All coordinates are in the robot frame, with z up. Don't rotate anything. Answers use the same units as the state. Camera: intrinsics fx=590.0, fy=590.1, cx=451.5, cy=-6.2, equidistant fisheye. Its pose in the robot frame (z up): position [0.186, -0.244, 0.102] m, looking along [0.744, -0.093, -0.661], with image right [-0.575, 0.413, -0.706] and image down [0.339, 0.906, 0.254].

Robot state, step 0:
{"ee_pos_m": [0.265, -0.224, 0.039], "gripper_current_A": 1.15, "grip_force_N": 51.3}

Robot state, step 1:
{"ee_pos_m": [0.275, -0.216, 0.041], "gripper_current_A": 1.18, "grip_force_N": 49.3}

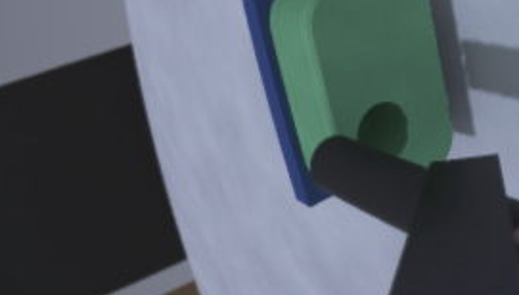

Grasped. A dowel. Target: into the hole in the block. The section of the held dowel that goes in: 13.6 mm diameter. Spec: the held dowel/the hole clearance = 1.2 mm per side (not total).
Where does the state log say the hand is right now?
[0.275, -0.216, 0.041]
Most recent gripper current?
1.18 A
